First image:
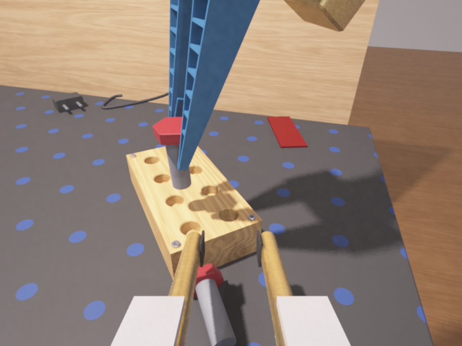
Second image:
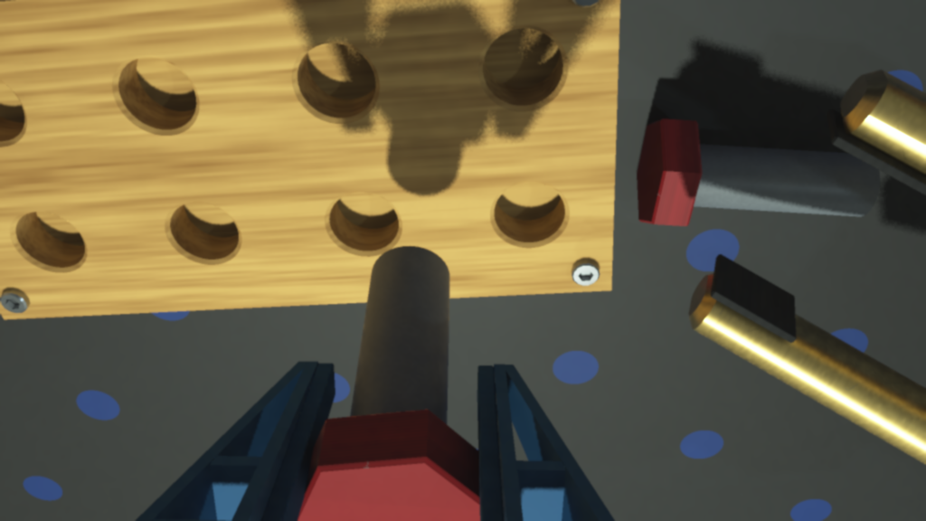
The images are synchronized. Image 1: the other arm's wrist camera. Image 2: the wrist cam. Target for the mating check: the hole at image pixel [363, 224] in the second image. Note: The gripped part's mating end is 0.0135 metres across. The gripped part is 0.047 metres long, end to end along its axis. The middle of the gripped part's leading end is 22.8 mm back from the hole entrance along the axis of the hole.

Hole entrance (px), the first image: (174, 200)
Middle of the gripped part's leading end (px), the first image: (181, 183)
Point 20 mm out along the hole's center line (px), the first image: (172, 179)
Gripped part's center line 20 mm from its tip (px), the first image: (178, 160)
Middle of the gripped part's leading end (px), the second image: (410, 276)
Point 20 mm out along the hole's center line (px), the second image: (347, 285)
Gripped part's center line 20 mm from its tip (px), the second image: (403, 362)
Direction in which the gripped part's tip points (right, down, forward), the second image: [0.00, -0.62, 0.78]
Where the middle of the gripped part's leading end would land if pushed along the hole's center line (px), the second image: (421, 207)
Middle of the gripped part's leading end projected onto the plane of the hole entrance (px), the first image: (184, 208)
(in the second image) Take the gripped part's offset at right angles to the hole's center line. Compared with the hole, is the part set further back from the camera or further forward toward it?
Further forward
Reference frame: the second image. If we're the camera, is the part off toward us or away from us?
toward us
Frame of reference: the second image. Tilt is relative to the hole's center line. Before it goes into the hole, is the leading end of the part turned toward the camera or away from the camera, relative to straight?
toward
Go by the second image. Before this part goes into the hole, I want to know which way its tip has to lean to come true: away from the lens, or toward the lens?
Away from the lens
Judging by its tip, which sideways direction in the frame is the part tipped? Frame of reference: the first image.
Right
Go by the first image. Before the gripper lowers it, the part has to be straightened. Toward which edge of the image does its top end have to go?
Right
